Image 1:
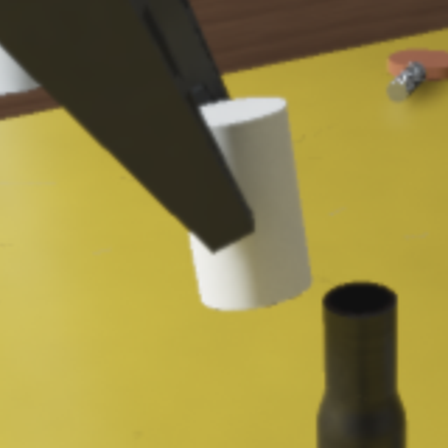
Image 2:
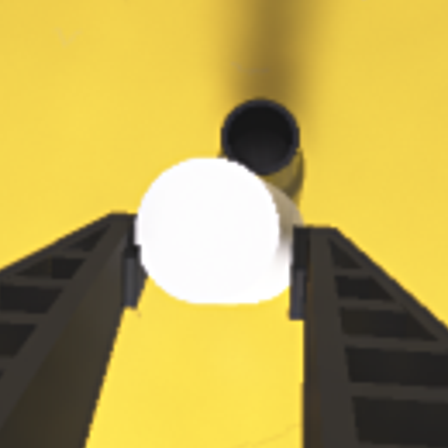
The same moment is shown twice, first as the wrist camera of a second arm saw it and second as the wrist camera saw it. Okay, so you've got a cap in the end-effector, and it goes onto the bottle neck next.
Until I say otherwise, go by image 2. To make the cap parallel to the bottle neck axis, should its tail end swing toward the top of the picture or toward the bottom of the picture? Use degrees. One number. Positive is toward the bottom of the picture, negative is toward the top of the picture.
-5
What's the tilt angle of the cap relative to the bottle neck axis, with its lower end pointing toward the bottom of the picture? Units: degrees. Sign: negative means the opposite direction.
-5
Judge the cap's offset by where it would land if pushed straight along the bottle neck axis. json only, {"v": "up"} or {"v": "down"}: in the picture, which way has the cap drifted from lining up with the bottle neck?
{"v": "down"}
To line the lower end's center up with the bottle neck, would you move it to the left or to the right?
Right
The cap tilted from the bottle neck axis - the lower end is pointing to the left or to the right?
Right
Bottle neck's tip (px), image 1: [360, 298]
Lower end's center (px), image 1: [257, 291]
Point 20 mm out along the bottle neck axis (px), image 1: [358, 175]
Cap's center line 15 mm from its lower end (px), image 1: [241, 195]
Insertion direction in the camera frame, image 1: [0.06, 0.81, 0.58]
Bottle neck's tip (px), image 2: [260, 136]
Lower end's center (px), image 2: [246, 241]
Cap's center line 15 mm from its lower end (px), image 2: [226, 235]
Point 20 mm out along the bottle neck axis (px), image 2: [259, 100]
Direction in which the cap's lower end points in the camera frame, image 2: [0.19, -0.03, 0.98]
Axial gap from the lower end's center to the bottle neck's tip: 1.7 mm
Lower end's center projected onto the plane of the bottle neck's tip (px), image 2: [246, 243]
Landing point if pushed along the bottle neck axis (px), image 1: [257, 300]
